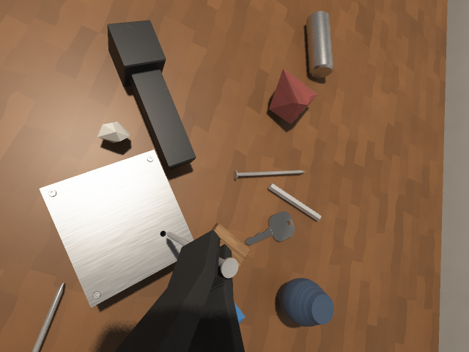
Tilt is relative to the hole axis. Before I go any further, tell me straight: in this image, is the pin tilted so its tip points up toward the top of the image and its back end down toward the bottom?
Yes

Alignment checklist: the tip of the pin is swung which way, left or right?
left

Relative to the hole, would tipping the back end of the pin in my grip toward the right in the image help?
No
